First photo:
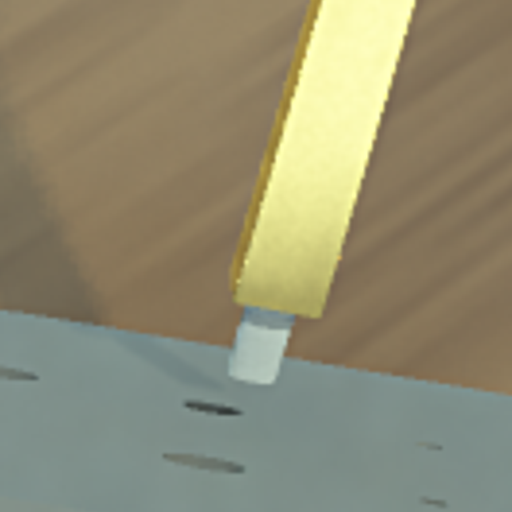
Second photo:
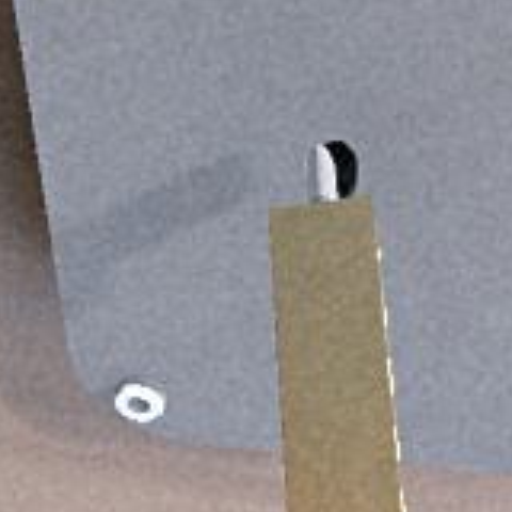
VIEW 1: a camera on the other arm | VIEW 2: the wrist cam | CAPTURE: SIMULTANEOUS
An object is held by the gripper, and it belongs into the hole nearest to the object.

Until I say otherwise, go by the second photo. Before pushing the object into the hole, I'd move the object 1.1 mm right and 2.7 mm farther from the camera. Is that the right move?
Not yet. Swing the object's back end 10° left and 6° farther from the camera, pivoting on its leading end. Turn it 7° clockwise, as seen from its back end. Then make that move, and slide it straight in.
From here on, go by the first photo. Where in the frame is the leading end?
(250, 377)
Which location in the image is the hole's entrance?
(212, 408)
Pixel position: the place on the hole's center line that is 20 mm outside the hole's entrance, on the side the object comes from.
(255, 192)
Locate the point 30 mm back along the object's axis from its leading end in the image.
(343, 64)
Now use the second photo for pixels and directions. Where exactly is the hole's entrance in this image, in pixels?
(337, 172)
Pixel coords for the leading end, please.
(320, 171)
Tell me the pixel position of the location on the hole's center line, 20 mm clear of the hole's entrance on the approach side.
(293, 386)
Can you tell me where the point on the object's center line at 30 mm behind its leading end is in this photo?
(346, 499)
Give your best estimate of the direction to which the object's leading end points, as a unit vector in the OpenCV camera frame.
[0.00, -0.75, 0.66]
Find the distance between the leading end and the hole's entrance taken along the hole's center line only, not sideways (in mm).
3.3 mm
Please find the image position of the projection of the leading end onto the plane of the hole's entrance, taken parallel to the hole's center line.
(327, 139)
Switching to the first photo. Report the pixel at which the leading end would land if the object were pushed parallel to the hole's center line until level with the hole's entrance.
(243, 411)
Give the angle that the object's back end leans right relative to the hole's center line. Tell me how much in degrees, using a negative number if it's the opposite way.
5
